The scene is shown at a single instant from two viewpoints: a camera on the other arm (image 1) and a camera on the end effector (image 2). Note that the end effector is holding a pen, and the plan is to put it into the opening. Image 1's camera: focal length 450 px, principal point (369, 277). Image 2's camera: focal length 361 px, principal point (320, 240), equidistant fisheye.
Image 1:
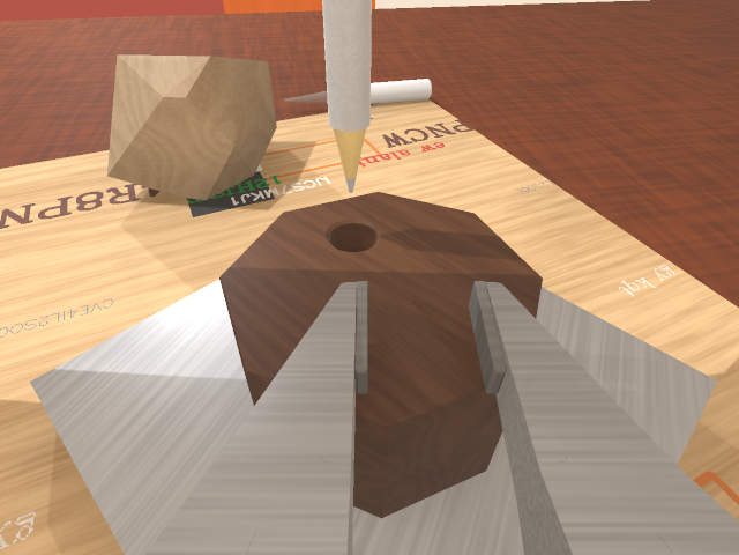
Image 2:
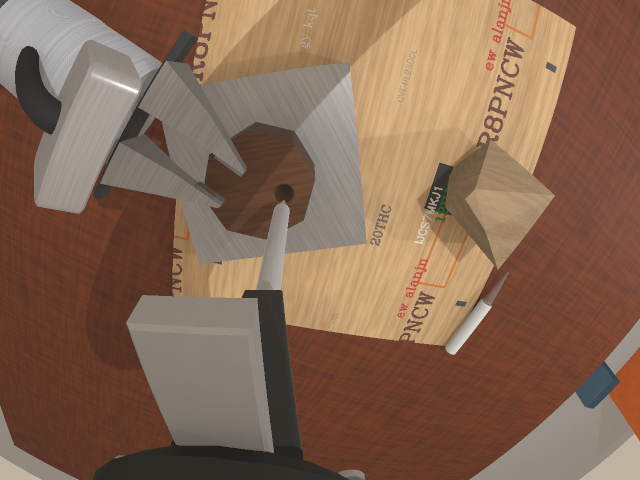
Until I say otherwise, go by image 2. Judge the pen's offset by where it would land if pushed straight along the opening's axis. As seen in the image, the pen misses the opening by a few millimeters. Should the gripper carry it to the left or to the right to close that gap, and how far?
To the left, 0.7 mm

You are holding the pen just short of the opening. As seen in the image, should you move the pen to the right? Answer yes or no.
No
